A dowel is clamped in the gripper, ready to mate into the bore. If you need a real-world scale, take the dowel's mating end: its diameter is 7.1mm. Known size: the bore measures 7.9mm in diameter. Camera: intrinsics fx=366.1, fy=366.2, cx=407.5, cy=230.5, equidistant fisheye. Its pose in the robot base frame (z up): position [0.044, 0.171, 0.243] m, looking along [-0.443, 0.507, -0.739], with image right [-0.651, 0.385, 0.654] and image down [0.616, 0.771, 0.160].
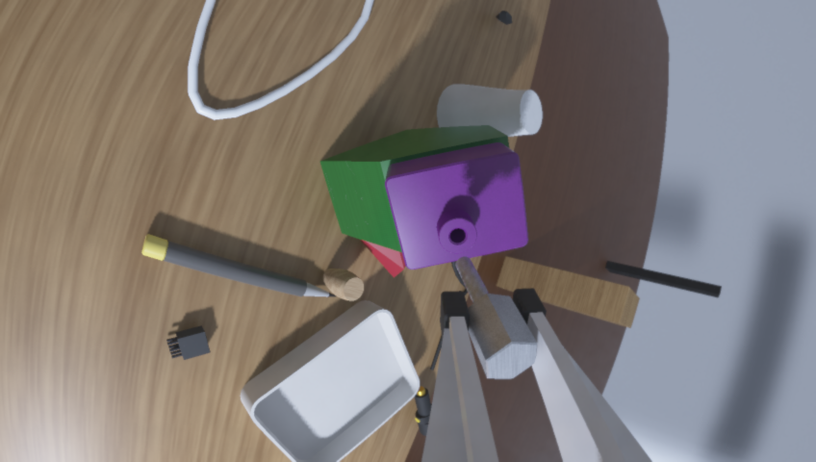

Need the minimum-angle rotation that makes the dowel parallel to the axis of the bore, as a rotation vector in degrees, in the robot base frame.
[8, 6, -6]

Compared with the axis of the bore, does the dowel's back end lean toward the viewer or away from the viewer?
away

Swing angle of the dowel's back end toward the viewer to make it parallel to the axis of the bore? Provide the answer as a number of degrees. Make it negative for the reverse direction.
9

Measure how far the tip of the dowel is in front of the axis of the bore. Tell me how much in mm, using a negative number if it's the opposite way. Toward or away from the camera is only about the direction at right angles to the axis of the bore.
-2

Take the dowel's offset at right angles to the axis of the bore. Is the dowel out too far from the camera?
Yes

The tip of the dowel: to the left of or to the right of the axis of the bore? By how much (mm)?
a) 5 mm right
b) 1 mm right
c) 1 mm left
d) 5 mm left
c

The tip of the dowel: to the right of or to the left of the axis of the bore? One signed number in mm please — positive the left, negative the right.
1

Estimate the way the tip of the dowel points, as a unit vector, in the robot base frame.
[-0.57, -0.01, -0.82]

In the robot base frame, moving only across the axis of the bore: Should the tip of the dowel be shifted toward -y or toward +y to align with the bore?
-y

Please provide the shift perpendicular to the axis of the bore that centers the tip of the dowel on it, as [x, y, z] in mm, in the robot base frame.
[-1.4, -2.1, 0.8]
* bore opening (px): (458, 236)
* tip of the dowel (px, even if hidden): (462, 262)
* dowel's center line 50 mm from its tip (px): (503, 344)
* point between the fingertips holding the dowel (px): (487, 305)
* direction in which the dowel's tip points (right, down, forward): [-0.16, -0.49, 0.86]
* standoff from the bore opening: 22 mm
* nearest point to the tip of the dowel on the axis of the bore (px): (464, 256)
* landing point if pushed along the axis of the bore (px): (456, 241)
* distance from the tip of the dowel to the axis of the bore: 3 mm
